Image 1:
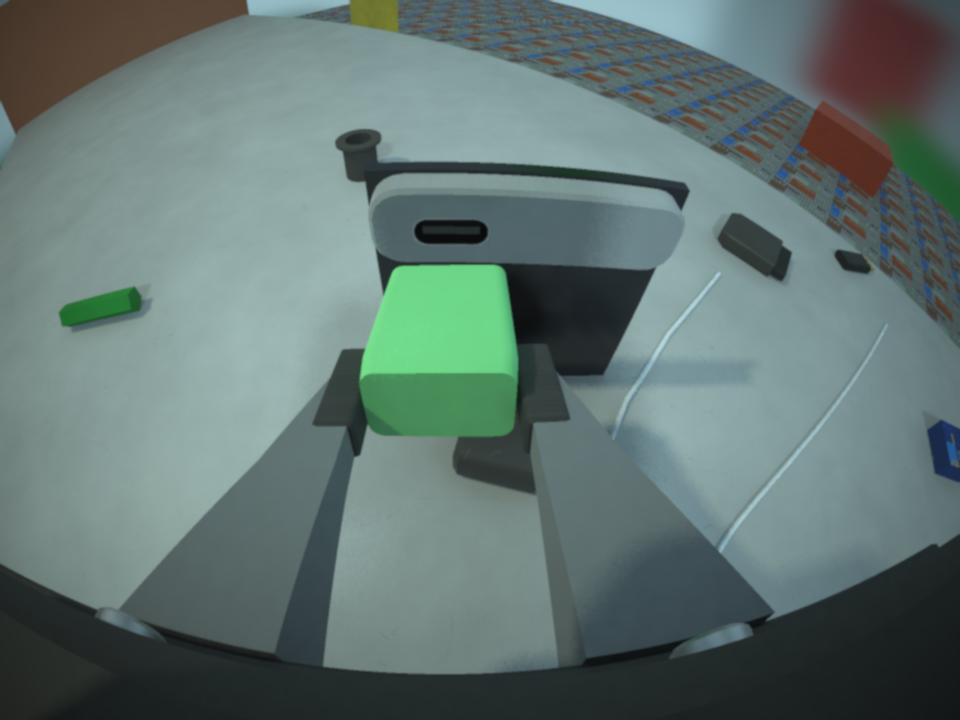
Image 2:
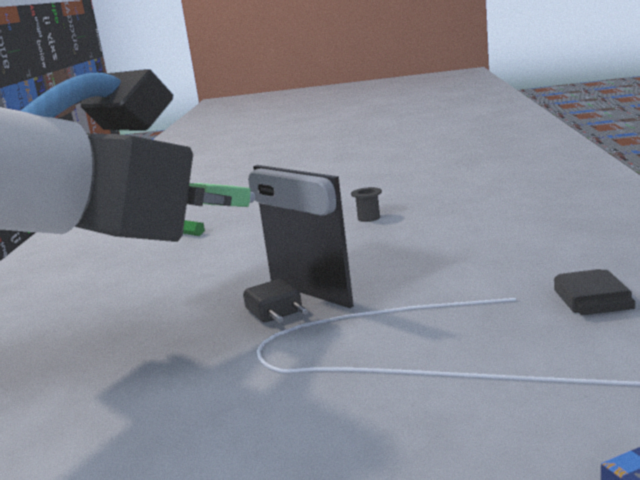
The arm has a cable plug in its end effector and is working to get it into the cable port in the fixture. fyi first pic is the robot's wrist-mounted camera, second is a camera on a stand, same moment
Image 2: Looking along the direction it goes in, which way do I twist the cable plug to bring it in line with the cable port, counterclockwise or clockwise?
Twist it 2.2° clockwise.

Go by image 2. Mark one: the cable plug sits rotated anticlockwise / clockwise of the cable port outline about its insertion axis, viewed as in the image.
anticlockwise

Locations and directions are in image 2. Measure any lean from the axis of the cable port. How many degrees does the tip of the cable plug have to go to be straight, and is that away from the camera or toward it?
4.7°, toward the camera

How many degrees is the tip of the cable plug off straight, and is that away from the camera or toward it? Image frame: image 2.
4.7°, away from the camera

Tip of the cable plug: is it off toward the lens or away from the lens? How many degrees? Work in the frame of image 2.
Away from the lens, 4.7°

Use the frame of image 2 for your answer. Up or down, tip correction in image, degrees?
Up 18.4°

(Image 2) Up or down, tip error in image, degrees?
Down 18.4°

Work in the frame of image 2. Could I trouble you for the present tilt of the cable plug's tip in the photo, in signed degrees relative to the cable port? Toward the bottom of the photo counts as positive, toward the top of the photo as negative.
+18.4°
